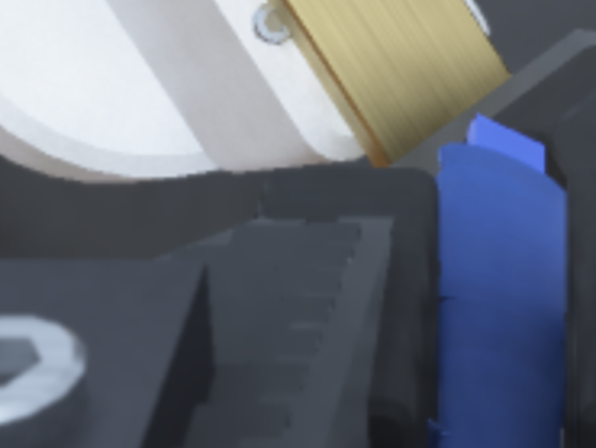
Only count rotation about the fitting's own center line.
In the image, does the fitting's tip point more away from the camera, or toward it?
away
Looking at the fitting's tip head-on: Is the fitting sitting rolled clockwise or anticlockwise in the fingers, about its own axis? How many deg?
anticlockwise, 28 degrees
